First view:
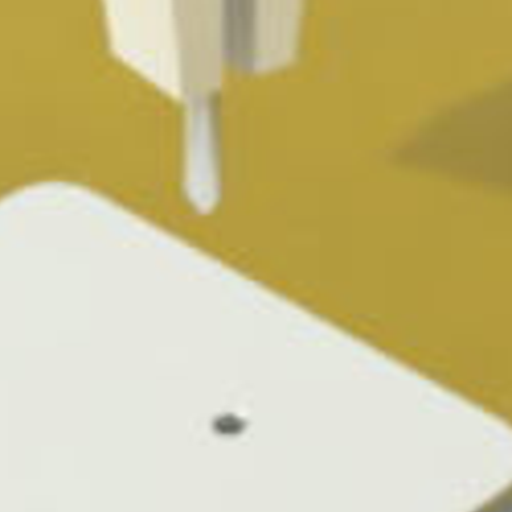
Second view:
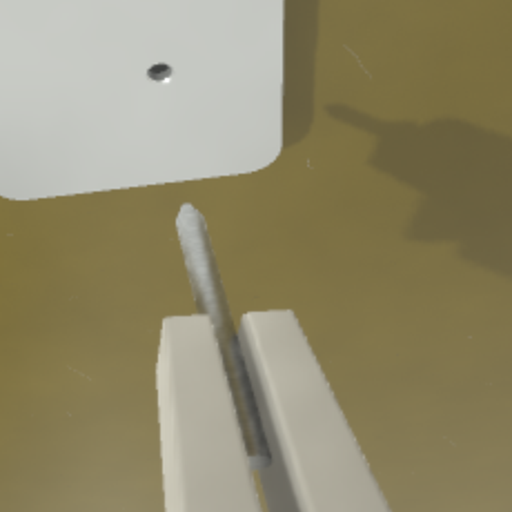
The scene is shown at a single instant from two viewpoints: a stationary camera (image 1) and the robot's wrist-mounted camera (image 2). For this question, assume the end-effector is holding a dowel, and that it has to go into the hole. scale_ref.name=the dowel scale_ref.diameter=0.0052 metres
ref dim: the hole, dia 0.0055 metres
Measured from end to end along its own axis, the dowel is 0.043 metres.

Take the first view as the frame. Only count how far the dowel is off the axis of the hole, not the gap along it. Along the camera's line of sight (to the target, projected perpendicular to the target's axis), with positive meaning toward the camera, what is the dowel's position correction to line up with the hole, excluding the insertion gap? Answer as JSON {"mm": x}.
{"mm": 1.7}
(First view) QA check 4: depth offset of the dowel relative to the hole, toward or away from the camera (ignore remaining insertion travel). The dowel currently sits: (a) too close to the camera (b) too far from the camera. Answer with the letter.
b
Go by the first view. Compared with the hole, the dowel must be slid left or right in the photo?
Right
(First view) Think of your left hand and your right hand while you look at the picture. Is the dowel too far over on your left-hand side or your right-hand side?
It's too far over on the left-hand side.
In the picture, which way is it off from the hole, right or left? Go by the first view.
left
